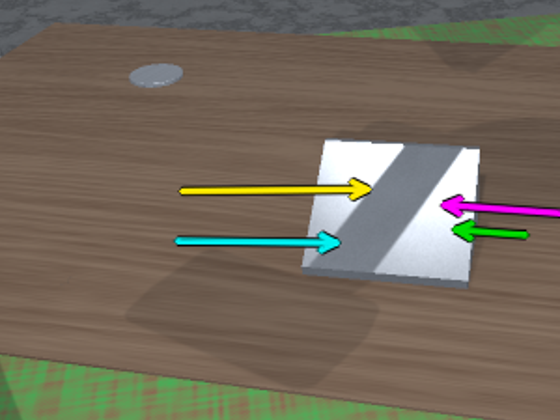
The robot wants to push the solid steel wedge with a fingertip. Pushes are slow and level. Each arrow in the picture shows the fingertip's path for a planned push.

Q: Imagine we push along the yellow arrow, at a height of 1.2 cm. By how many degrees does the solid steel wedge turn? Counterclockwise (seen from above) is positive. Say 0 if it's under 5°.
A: -27
